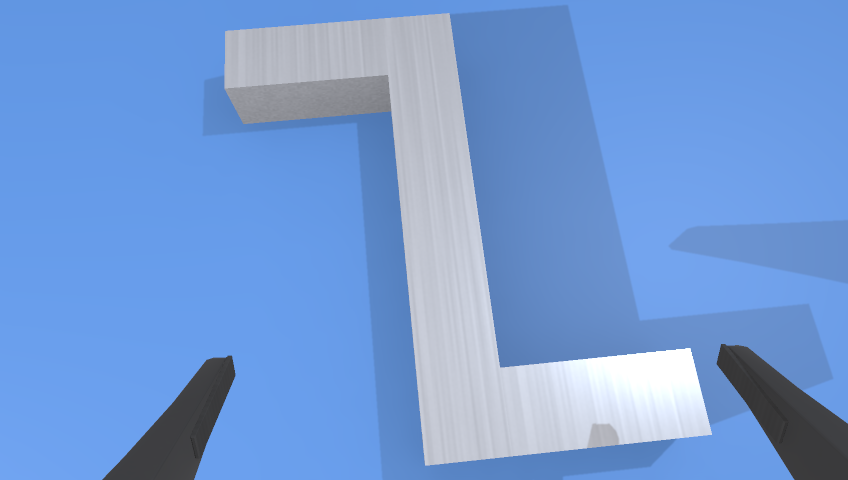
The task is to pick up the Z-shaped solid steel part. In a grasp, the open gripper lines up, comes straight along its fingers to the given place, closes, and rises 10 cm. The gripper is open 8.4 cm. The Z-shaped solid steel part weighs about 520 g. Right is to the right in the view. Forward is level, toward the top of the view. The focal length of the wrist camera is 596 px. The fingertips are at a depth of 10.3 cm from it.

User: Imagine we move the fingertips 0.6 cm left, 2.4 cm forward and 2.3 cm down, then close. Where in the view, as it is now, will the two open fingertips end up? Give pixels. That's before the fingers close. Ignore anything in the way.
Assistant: [248, 271] and [625, 263]

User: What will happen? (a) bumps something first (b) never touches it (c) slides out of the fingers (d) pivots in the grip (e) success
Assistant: b

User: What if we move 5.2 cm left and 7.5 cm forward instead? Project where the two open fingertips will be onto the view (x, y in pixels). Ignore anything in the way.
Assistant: [28, 10] and [418, 4]

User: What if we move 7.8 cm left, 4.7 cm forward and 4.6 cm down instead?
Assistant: [14, 213] and [324, 206]

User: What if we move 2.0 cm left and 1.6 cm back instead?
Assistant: [101, 465] and [614, 452]

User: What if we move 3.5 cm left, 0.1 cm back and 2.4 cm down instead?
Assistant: [100, 385] and [501, 376]
